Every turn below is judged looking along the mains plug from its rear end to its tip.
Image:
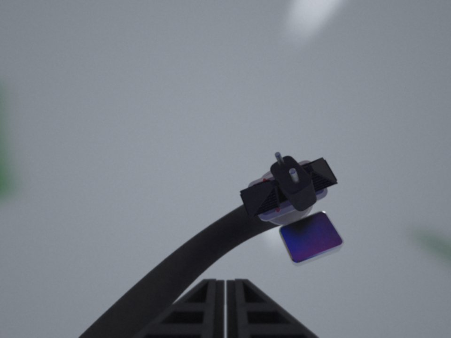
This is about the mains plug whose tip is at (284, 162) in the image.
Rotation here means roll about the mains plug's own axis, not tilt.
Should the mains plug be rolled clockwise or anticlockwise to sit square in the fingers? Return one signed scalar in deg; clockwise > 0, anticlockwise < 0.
-9
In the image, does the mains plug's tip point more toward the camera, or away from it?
Toward
